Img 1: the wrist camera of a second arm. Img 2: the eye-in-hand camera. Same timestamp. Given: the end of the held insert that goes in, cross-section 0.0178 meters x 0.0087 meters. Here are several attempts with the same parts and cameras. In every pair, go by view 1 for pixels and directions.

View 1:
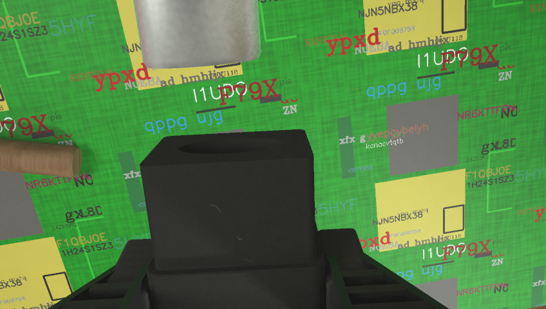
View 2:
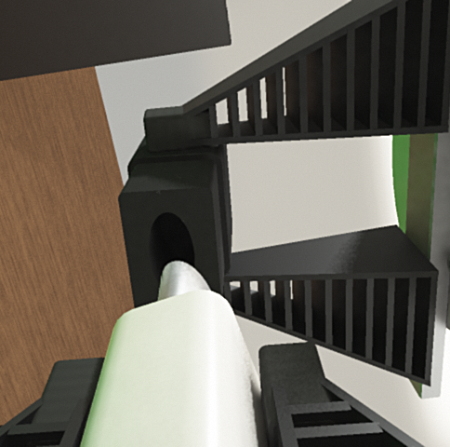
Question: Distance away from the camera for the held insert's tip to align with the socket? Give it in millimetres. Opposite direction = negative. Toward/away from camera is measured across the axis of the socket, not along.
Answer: +4.3
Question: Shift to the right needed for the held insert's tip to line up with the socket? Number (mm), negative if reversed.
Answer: +3.0
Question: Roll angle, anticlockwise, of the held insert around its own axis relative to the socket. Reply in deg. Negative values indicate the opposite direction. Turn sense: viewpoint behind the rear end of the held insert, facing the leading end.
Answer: +15
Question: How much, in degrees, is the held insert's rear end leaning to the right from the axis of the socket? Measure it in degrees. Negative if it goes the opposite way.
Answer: 0
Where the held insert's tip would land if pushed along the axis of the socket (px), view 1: [213, 154]
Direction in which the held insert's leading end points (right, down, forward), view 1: [0.05, 0.93, 0.35]

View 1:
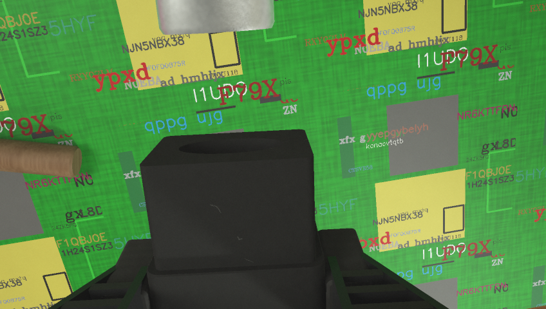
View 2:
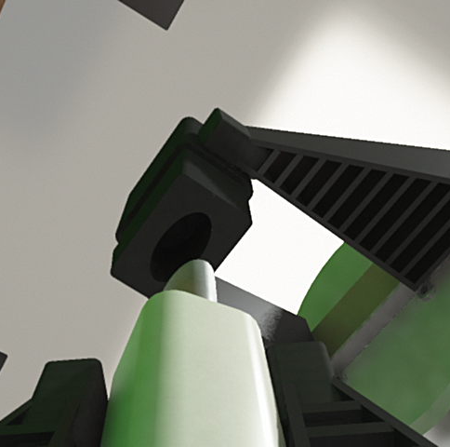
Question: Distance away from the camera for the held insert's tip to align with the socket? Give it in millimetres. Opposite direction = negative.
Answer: +1.9
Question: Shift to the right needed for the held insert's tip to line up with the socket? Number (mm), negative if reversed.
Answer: +0.4
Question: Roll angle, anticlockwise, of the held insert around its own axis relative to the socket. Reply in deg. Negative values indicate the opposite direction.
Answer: +13
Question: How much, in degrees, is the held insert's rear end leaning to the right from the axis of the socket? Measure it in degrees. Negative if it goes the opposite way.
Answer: 0
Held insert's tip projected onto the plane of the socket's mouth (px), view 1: [228, 148]
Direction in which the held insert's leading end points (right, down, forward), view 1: [0.05, 0.94, 0.34]
